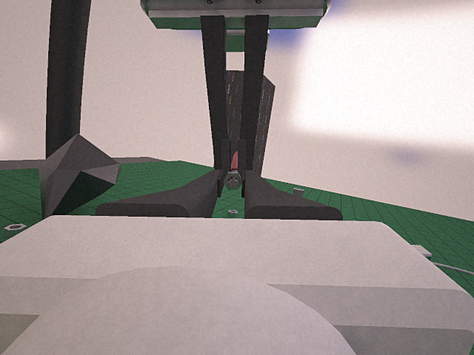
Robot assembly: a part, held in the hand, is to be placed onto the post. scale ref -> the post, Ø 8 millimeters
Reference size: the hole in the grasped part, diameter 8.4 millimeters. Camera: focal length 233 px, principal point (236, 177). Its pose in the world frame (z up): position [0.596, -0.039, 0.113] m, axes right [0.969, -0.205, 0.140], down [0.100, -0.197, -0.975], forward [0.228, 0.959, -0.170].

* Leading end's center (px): (233, 179)
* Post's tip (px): (233, 184)
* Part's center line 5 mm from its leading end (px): (233, 181)
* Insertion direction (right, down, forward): [0.04, -0.29, 0.96]
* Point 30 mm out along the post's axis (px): (230, 198)
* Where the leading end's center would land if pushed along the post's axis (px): (233, 179)
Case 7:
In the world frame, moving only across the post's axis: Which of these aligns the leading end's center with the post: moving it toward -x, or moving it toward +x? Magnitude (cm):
+x, 0.07 cm
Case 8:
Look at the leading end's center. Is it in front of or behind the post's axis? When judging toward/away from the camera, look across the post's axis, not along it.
In front
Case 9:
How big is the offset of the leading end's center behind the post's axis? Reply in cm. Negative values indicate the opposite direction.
-0.39
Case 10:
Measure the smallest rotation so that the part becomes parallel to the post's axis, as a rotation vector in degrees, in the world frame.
[3, 0, -2]
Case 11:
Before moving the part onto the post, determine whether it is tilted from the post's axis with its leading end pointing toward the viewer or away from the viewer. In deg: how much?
Unclear from this view: probably between 12° toward and 17° away. A closer look or another angle would help.
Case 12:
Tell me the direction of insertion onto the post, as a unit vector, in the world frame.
[0.22, 0.97, 0.13]
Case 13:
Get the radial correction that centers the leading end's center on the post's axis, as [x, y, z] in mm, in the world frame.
[0.7, 0.3, -3.9]
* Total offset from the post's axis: 0.39 cm
